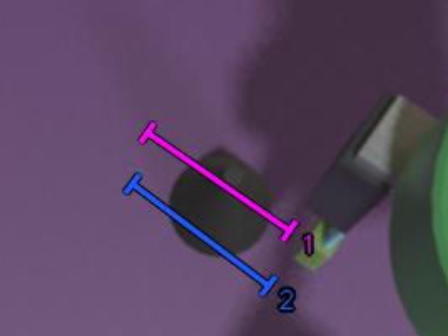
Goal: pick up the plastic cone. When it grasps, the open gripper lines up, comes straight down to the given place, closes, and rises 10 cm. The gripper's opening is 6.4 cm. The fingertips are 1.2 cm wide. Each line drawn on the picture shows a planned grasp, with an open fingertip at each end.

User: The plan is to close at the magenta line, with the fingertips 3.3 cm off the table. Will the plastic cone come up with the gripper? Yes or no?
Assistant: Yes
